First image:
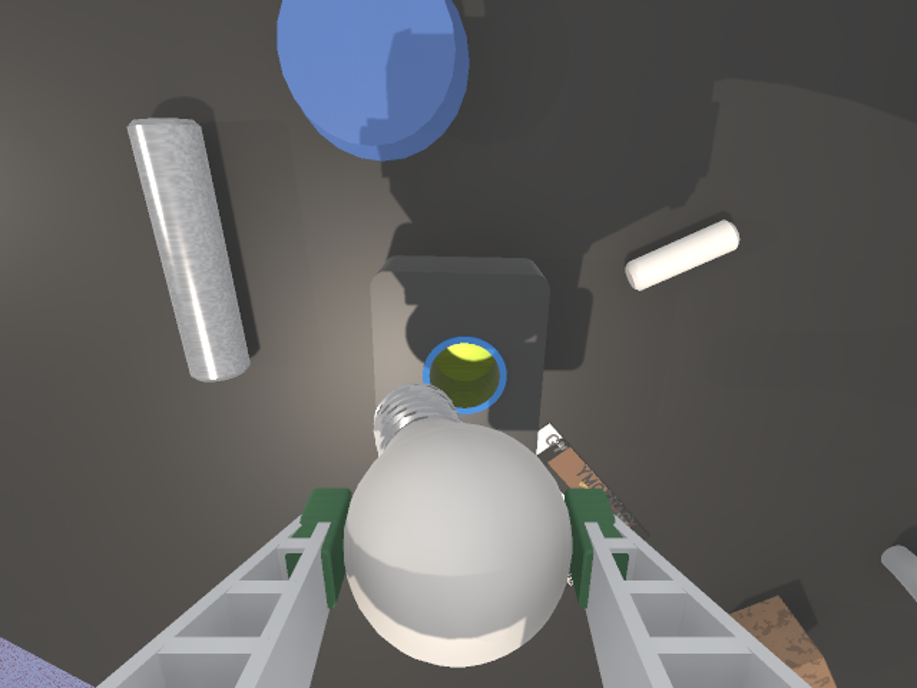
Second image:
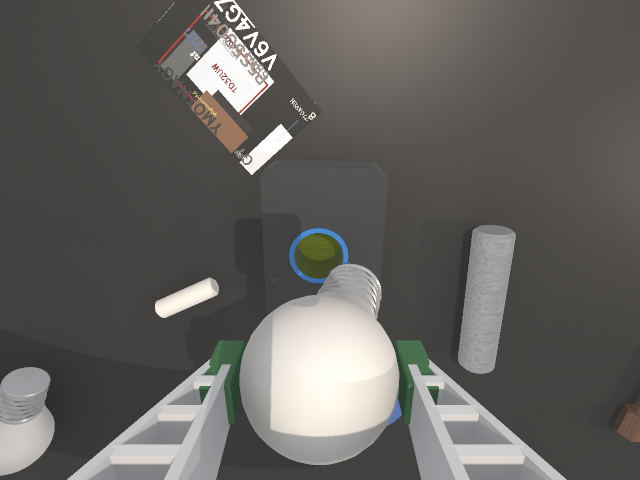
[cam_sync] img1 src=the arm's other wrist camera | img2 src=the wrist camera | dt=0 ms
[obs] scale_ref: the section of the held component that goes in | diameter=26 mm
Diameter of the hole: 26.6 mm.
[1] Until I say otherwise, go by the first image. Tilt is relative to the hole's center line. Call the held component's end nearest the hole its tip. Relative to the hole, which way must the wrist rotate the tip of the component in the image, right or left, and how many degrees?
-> Right, 15 degrees
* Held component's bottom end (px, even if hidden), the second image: (353, 289)
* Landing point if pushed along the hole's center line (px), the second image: (348, 258)
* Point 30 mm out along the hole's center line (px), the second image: (317, 281)
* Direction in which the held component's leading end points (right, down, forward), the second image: [0.26, -0.36, 0.90]
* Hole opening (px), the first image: (464, 376)
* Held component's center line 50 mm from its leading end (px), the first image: (452, 519)
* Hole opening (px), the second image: (318, 256)
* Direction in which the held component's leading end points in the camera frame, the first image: [-0.26, -0.33, 0.91]
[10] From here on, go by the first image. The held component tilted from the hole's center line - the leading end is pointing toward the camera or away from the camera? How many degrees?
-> Away, 2°
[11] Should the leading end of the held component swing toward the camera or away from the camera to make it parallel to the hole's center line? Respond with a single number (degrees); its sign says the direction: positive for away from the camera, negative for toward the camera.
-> -2
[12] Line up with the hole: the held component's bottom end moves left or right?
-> Right
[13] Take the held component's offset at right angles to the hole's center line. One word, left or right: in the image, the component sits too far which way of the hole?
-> left
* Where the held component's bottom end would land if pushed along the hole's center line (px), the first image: (422, 374)
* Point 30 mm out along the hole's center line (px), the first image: (464, 413)
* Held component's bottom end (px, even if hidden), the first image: (413, 418)
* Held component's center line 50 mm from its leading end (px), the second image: (324, 362)
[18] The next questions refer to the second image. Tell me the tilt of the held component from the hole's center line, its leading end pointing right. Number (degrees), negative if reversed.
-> 15
